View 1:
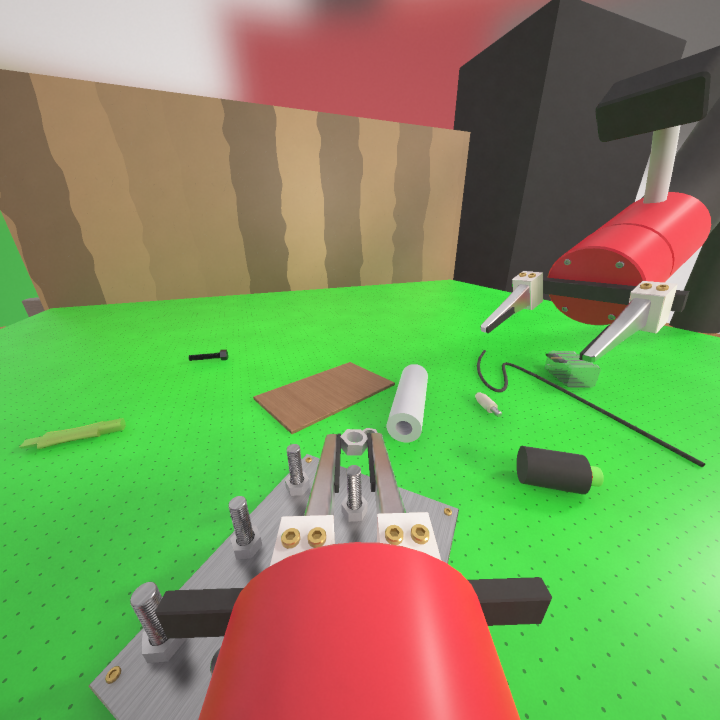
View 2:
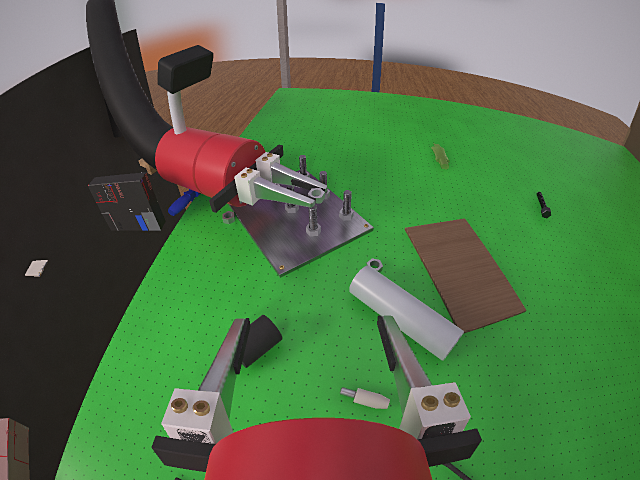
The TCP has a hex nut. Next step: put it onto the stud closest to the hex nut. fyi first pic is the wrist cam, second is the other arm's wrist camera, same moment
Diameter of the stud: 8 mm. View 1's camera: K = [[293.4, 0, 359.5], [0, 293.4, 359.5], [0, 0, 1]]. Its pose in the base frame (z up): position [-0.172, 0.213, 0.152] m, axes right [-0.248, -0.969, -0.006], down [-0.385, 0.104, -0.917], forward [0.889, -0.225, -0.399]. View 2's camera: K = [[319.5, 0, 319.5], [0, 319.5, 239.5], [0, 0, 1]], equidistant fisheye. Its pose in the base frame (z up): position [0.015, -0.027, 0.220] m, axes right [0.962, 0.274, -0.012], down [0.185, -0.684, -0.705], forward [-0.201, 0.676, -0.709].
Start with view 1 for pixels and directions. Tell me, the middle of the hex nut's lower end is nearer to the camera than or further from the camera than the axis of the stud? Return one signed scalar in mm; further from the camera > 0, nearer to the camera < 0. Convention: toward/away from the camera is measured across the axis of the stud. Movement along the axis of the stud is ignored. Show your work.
View 1: lower end at (353, 447), stud at (353, 469)
View 2: lower end at (316, 198), stud at (312, 207)
Let g be the gap along the axis, d the offset away from view 1's camera, and s the offset to the right in view 1
s ≈ 0.0 mm
In view 1 it looks 11.1 mm out along the axis: 0.72 g + 0.69 d = 11.1
In view 2 it looks 7.2 mm out along the axis: 0.78 g - 0.32 d - 0.54 s = 7.2
Solving: g = 11.1 mm, d = 4.5 mm
=> +4.5

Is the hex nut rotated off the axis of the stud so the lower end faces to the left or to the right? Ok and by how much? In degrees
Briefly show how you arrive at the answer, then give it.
Lower end at (353, 447)
10 mm back along its center line: (355, 431)
If it were straight, that would be at (353, 431)
The difference has a component of 2.0 px to the right
At about 1.94 px/mm, that's 2.0 / 1.94 = 1.0 mm
Its back end leans asin(1.0 / 10) = 6° that way, so its lower end points to the left
=> Left, 6°

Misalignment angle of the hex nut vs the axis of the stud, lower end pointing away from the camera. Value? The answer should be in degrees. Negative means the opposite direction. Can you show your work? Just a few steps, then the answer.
If it were straight, the hex nut would be seen about 50° from end-on
It's seen about 51° from end-on
Its back end leans 51 - 50 = 1° further from the camera, so its lower end points nearer to the camera
=> -1
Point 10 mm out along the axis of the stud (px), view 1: (353, 455)
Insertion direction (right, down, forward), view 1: [0.01, 0.92, 0.40]
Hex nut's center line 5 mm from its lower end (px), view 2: (316, 194)
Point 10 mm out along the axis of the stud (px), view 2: (312, 198)
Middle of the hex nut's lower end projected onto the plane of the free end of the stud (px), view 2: (317, 208)
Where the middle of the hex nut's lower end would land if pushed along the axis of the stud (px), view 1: (353, 463)

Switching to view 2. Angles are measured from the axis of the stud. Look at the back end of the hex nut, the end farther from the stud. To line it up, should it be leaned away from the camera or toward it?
Away

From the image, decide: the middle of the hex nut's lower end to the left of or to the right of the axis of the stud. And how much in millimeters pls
Right, 3.8 mm

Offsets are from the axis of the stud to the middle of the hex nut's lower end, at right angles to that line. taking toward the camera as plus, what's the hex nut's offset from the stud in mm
+2.2 mm
